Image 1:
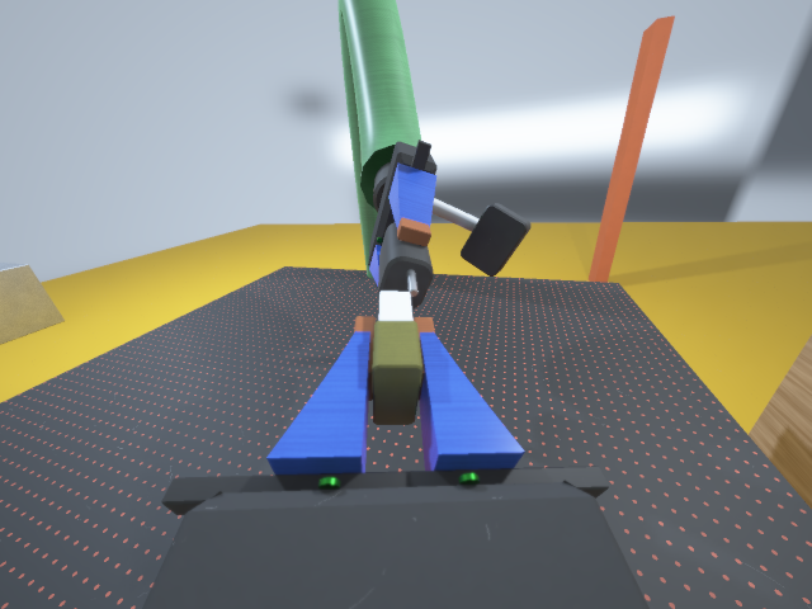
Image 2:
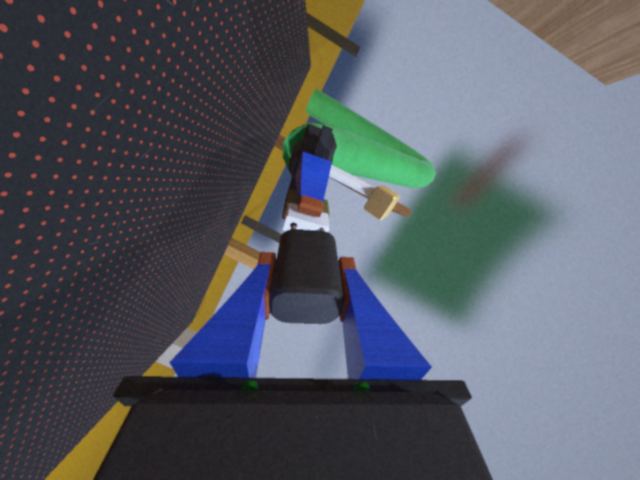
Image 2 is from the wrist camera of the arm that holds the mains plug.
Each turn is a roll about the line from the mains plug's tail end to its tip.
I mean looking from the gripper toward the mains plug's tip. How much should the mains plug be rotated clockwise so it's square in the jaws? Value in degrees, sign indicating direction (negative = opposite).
0
